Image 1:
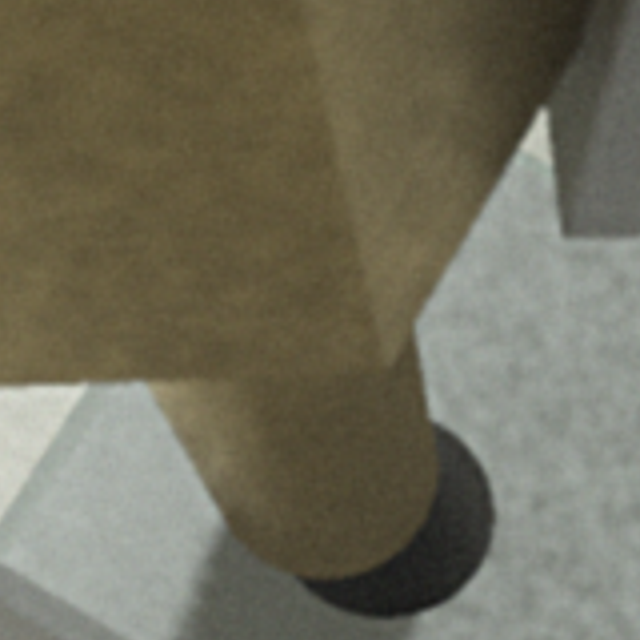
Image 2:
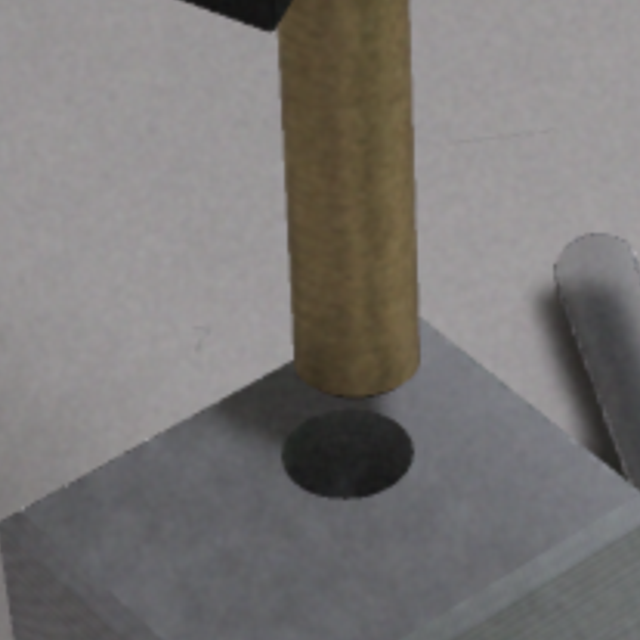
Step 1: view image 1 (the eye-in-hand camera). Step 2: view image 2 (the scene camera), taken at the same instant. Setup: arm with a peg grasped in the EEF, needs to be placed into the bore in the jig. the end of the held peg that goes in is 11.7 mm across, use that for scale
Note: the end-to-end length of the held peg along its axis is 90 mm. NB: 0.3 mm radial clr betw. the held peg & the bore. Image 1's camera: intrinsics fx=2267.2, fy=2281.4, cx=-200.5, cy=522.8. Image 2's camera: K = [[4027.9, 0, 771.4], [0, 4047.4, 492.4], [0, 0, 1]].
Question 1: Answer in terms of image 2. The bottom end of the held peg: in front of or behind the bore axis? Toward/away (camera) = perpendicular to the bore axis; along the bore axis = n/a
behind
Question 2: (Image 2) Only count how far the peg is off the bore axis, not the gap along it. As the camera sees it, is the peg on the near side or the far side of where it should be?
the far side
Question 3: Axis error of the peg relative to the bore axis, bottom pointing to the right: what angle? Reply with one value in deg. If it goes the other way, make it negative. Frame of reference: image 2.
-1
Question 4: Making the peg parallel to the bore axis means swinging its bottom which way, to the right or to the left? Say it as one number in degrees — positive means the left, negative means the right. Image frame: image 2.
-1
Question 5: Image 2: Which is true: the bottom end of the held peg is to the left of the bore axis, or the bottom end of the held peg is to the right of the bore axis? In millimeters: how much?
right, 1 mm
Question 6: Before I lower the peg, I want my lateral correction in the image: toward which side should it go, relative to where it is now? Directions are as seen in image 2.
The left.
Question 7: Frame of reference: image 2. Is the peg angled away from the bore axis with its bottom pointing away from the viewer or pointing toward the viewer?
toward
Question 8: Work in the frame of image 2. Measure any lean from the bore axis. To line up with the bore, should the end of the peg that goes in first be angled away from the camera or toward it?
away
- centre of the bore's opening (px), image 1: (382, 512)
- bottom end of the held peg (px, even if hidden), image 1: (325, 474)
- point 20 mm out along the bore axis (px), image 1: (420, 397)
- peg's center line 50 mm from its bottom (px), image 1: (190, 102)
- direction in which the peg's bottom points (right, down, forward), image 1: [0.30, 0.22, 0.93]
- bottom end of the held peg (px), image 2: (357, 370)
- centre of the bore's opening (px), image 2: (347, 453)
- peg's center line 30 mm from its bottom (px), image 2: (346, 84)
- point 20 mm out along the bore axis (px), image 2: (336, 291)
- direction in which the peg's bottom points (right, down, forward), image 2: [-0.02, 0.82, 0.57]
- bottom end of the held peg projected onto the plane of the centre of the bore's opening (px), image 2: (361, 428)
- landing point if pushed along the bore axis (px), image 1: (316, 512)
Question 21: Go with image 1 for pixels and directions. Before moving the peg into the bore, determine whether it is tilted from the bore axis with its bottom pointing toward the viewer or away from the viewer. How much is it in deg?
away, 5°
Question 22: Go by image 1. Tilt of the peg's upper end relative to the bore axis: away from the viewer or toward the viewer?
toward
